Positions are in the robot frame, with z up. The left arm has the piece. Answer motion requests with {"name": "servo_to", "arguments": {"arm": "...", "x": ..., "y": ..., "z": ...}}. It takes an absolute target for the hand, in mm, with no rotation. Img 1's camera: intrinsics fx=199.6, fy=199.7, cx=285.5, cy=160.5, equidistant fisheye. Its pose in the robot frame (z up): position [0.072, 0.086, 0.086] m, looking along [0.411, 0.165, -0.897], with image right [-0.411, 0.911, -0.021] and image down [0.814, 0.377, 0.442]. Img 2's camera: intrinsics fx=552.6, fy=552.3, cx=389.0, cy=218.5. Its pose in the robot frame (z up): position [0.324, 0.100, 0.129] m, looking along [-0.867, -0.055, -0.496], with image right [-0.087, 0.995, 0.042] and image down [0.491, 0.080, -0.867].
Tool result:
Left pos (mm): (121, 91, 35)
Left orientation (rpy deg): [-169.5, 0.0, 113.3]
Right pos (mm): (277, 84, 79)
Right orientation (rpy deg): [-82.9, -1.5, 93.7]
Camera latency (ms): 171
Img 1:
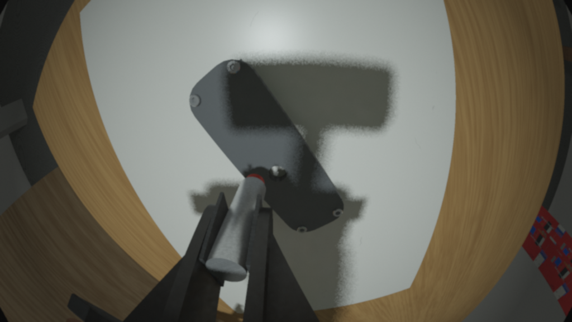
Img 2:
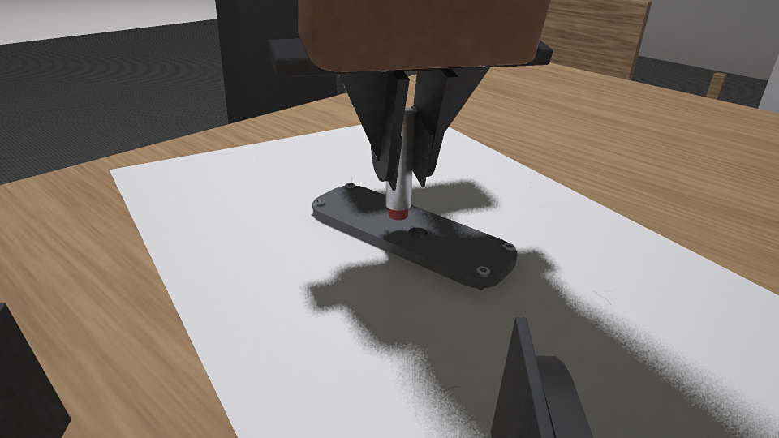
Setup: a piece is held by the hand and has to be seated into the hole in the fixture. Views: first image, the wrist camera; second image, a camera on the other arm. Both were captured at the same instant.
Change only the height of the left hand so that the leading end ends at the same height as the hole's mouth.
{"name": "servo_to", "arguments": {"arm": "left", "x": 121, "y": 91, "z": 26}}
